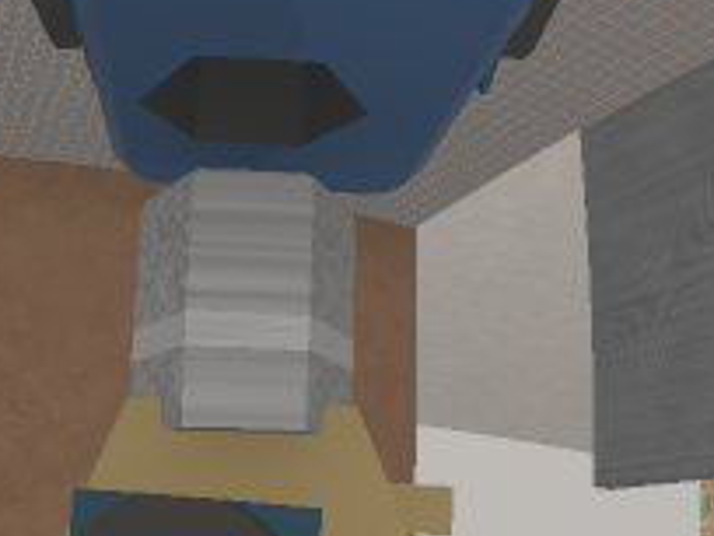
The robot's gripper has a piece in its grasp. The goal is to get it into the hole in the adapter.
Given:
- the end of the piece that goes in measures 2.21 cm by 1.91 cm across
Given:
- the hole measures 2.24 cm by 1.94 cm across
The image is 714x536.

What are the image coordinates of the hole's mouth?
(253, 105)
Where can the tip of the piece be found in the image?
(249, 203)
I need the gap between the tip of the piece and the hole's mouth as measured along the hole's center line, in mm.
8 mm
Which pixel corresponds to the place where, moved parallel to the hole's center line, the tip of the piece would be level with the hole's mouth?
(252, 137)
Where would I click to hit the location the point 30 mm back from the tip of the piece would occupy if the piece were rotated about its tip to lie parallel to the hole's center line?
(237, 490)
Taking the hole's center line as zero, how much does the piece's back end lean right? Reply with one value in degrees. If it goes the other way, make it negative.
0
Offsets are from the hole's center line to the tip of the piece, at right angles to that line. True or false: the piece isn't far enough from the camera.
False
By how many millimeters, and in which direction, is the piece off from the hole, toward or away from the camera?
8 mm away from the camera
